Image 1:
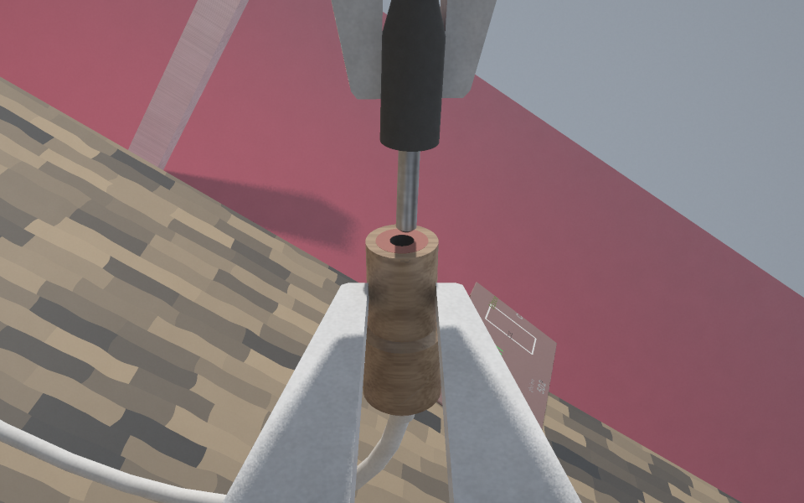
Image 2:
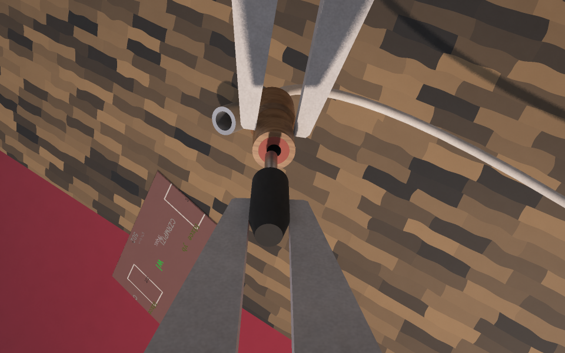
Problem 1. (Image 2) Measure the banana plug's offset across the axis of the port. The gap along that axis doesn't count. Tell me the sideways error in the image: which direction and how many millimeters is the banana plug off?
Left, 0.9 mm
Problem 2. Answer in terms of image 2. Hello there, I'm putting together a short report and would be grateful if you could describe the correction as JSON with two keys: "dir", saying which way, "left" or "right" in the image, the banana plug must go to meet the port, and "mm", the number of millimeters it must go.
{"dir": "right", "mm": 0.9}
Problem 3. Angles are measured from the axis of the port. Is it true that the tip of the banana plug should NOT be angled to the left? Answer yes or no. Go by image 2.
no
